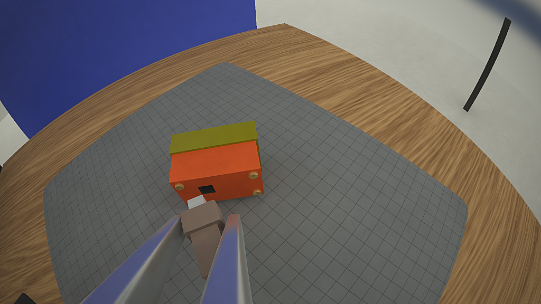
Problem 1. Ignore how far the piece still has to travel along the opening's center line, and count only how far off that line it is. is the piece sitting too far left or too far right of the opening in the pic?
too far left
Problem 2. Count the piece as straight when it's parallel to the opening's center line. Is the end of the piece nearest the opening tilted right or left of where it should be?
left
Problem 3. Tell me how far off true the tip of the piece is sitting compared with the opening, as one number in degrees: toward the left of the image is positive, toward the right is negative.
11°
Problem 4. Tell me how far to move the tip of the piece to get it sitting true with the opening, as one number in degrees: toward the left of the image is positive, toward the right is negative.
-11°
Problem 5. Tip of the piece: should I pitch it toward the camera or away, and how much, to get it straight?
Toward, 13°
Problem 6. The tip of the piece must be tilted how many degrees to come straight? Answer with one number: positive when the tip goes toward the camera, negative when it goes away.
+13°
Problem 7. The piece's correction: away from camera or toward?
Away from the camera.
